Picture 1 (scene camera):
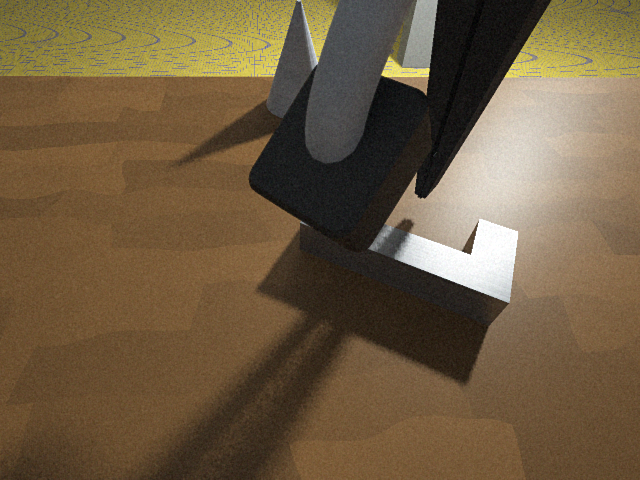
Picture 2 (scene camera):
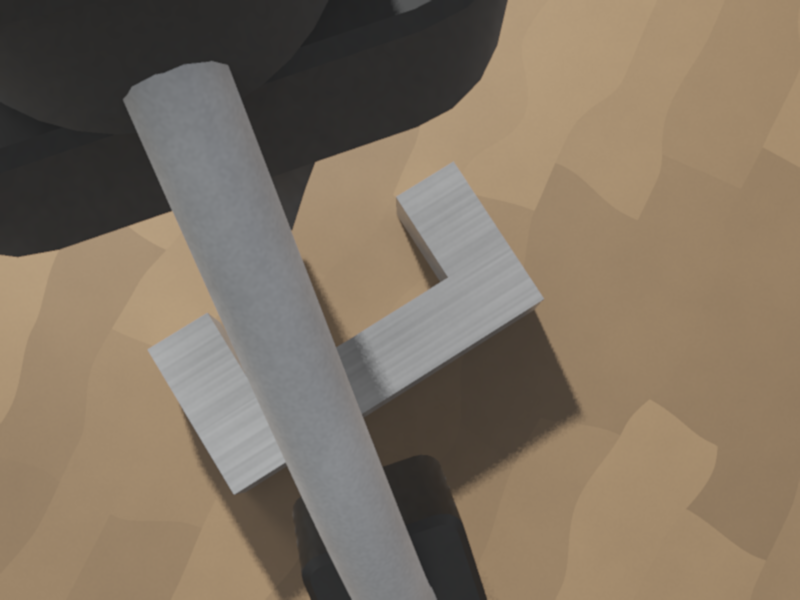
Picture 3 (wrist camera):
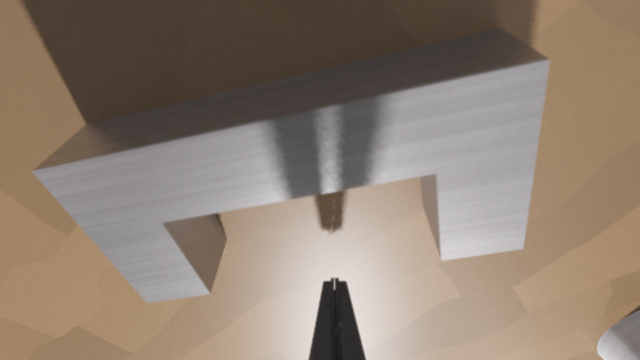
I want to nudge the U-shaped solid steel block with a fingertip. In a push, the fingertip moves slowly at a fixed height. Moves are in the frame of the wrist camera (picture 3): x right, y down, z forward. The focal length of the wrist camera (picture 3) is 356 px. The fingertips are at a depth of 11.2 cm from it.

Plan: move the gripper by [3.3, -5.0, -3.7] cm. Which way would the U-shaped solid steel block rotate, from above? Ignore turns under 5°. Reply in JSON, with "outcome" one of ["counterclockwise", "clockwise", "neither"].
{"outcome": "counterclockwise"}
